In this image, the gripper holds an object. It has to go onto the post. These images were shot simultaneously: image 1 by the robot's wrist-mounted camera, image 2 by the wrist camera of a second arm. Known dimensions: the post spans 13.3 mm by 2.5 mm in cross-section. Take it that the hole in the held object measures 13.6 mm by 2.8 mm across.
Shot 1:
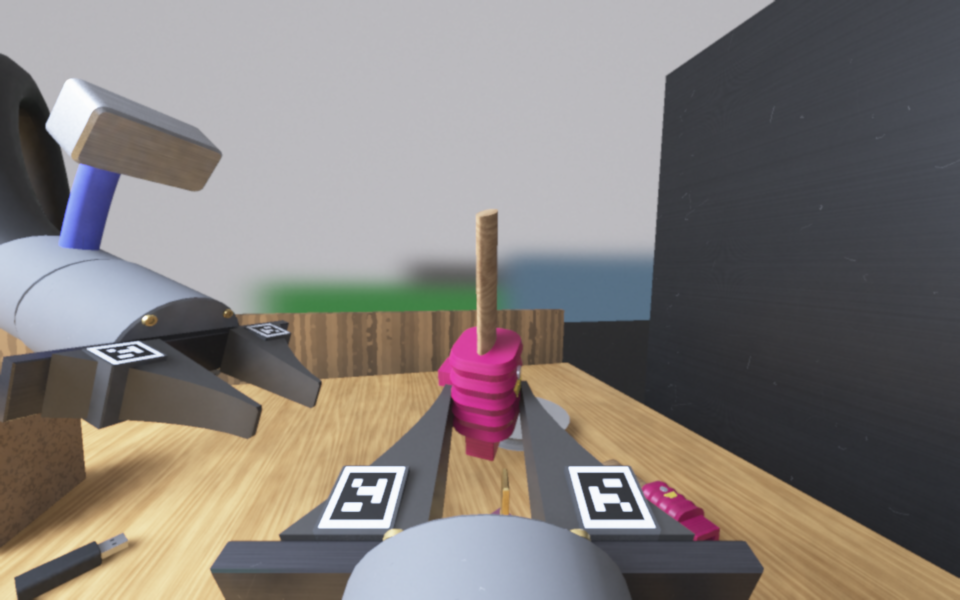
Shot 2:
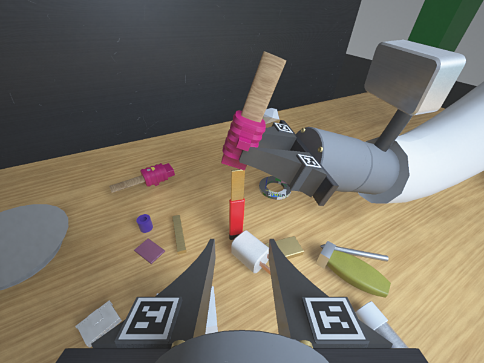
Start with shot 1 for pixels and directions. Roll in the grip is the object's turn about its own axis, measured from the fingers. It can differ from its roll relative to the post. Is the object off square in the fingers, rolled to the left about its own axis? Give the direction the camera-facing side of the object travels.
Yes

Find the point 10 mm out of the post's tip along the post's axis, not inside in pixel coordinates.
(506, 453)

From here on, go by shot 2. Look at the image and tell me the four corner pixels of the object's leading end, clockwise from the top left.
(222, 156), (245, 164), (244, 170), (220, 163)

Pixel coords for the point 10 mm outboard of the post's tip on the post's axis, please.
(238, 161)

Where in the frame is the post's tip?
(238, 169)

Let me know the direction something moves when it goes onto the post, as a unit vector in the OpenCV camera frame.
[-0.04, 0.77, 0.64]

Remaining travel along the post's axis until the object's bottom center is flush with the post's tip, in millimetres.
13 mm

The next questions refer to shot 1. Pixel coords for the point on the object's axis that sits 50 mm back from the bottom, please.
(487, 328)

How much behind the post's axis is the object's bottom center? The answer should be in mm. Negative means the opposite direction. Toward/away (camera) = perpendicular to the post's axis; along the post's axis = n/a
6

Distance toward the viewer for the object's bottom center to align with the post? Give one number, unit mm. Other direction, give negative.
6

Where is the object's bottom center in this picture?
(487, 437)

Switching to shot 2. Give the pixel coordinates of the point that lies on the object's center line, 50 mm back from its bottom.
(253, 111)

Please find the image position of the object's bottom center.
(233, 163)

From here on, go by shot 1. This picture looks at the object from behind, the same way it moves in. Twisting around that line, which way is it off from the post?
Clockwise.

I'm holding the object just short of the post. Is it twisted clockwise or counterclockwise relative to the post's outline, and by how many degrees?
Clockwise, 17 degrees.

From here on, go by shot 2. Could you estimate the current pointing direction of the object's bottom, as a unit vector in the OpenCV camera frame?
[-0.33, 0.76, 0.56]

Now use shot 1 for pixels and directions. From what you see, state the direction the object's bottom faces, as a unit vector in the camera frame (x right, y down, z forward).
[0.00, 0.92, 0.38]

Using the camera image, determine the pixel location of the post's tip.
(505, 477)

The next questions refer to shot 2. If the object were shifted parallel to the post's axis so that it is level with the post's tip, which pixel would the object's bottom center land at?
(233, 175)

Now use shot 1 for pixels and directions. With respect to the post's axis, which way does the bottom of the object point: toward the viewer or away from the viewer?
Away

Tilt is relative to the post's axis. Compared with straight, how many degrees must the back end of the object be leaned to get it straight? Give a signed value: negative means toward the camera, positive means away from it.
+17°

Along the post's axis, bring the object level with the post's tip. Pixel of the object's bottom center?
(486, 467)

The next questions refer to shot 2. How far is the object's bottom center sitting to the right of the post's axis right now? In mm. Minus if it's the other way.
-5

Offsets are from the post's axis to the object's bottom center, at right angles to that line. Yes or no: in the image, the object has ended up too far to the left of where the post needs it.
Yes
